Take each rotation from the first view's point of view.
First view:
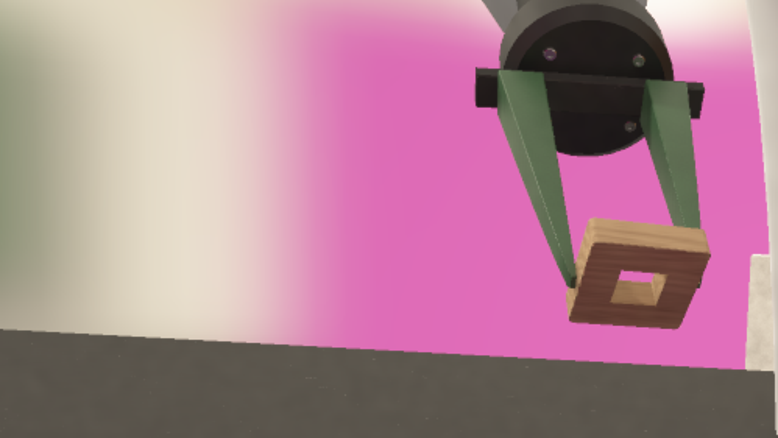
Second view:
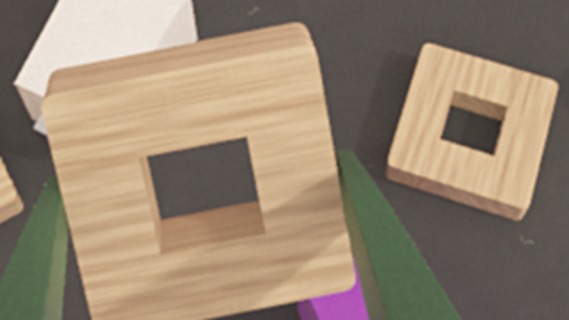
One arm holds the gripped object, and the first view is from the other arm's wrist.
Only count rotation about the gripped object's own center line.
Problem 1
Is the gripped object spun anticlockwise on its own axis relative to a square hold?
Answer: no
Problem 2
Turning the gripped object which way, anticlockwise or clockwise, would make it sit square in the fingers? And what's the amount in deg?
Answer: 7 deg anticlockwise
